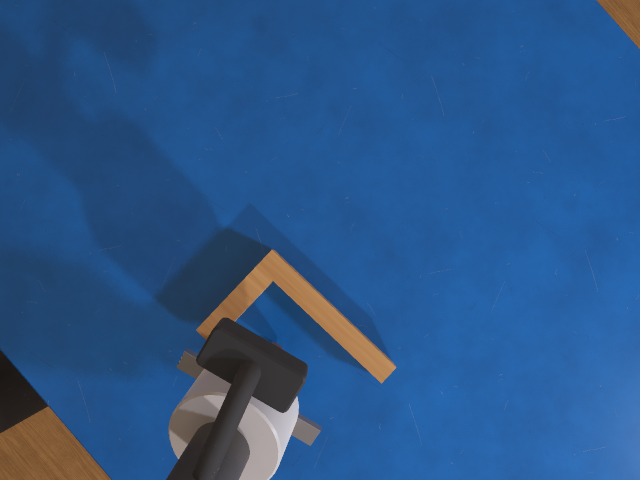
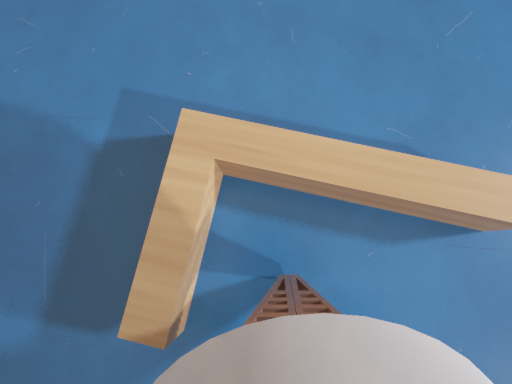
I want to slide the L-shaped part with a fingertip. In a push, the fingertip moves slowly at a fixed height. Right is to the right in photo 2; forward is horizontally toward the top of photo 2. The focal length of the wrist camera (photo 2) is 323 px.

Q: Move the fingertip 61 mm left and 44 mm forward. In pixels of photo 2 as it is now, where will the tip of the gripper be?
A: [161, 186]

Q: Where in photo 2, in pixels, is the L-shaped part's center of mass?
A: [286, 197]

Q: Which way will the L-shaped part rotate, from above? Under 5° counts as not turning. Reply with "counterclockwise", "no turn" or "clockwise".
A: clockwise

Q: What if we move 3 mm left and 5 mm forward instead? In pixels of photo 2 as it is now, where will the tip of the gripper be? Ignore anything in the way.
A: [282, 269]

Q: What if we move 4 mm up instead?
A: [289, 281]
